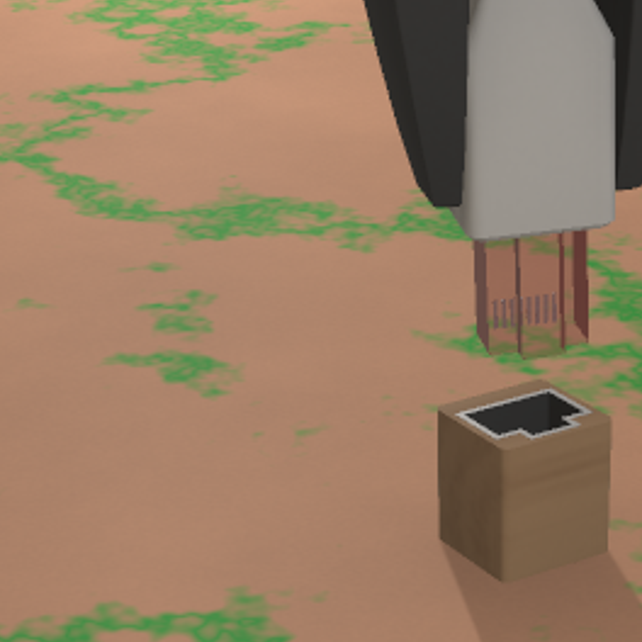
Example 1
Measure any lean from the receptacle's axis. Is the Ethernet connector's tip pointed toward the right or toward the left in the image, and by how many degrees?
Toward the right, 2°
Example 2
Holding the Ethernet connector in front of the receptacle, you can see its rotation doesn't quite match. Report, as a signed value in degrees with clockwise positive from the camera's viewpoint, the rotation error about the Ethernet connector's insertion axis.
+21 degrees
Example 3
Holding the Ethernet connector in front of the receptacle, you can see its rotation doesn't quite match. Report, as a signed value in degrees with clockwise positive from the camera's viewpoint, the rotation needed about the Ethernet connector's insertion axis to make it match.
-21 degrees
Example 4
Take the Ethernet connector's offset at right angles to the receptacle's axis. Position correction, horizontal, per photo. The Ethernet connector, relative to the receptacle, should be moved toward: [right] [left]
Left
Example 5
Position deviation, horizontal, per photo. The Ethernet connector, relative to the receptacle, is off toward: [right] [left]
Right
